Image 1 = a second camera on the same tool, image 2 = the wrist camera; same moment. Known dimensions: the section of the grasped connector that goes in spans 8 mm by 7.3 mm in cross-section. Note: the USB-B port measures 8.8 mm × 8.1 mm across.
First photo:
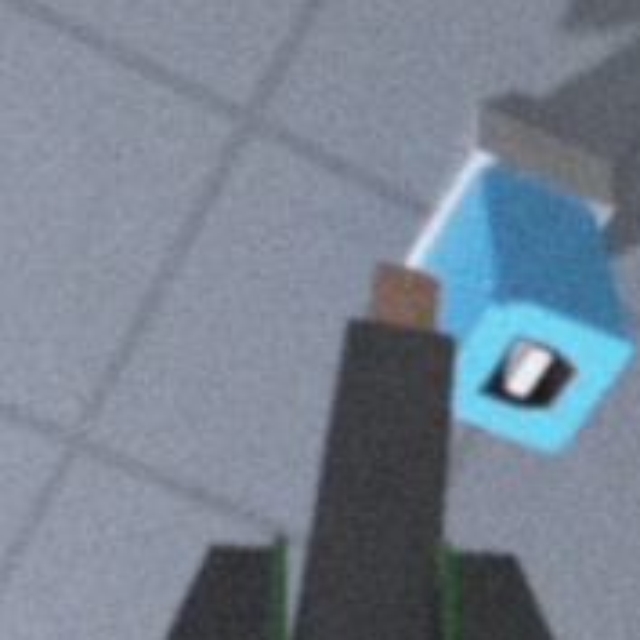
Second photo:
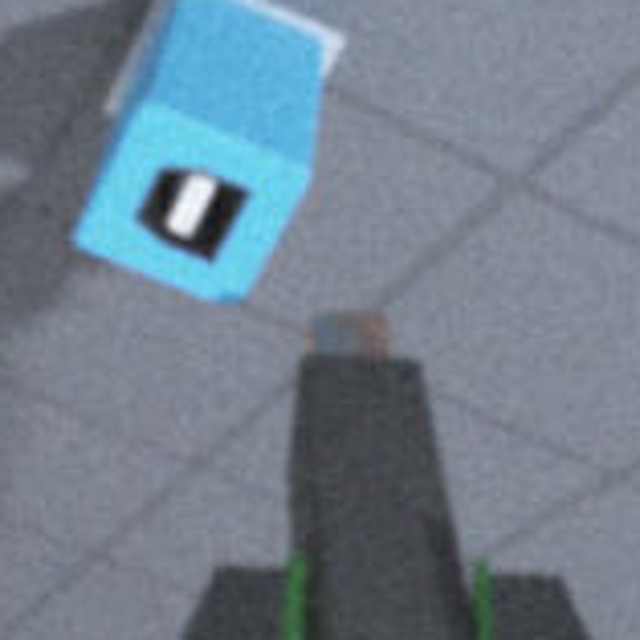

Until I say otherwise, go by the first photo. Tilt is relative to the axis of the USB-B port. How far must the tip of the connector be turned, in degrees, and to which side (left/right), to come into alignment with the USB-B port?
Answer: 8 degrees, left
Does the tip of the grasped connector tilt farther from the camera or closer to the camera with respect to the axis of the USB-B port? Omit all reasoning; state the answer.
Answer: closer
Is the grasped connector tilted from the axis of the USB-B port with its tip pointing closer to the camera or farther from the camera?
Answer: closer
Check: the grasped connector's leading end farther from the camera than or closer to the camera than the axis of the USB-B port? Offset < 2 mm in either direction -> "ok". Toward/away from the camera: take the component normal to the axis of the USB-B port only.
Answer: closer
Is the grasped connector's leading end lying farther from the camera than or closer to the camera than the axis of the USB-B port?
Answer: closer
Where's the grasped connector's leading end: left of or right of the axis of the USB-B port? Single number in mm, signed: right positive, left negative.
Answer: -12.8
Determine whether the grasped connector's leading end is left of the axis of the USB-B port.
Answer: yes
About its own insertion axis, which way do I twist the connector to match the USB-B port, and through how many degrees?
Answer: Clockwise, through 19 degrees.
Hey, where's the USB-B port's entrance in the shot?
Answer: (530,377)
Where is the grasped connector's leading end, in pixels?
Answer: (404,292)
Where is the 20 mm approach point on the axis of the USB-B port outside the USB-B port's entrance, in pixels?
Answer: (553,508)
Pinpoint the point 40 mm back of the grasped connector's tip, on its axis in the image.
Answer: (363,614)
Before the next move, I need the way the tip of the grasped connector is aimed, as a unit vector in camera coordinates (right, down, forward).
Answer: [0.12, -0.55, 0.83]
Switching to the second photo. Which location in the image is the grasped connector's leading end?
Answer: (343,343)
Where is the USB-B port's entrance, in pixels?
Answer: (189,210)
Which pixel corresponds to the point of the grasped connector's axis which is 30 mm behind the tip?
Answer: (370,554)
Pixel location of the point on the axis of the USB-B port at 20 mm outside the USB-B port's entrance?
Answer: (157,343)
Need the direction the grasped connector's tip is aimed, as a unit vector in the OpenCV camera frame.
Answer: [-0.09, -0.39, 0.92]
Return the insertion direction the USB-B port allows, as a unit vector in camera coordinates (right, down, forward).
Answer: [0.03, -0.47, 0.88]
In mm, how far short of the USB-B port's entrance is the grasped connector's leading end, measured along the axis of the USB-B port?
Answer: 2.4 mm
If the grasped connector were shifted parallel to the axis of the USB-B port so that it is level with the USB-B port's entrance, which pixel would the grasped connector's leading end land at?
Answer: (344,328)
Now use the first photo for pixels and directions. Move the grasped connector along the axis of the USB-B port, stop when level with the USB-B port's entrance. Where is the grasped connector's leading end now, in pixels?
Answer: (403,279)
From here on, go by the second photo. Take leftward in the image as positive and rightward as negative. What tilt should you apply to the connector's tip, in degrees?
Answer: -6°
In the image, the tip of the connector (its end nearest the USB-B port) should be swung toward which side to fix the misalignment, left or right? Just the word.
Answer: right
